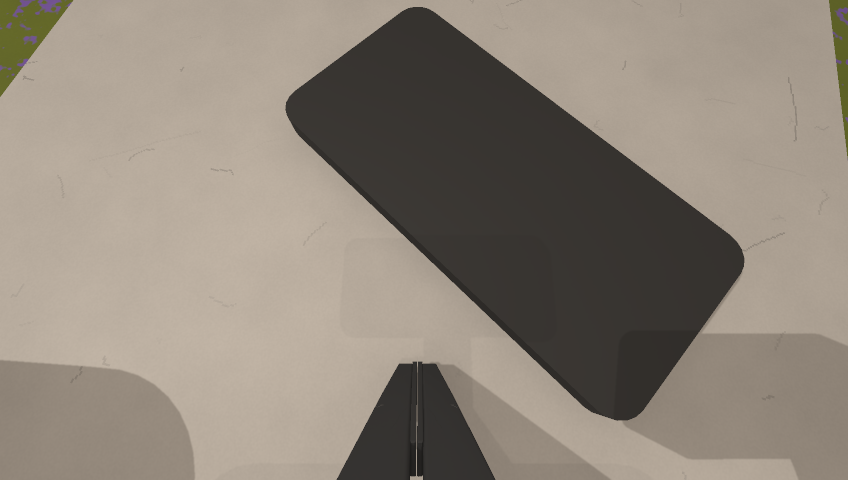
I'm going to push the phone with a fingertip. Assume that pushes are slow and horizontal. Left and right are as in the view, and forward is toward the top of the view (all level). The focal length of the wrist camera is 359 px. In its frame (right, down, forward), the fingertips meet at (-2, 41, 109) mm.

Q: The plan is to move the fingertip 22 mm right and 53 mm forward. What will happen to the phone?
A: It slides along with almost no turn.

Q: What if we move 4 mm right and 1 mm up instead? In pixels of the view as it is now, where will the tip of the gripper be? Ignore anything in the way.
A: (430, 376)

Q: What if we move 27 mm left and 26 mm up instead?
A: (299, 382)

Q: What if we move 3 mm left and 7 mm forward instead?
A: (409, 352)

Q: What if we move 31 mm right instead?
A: (517, 375)
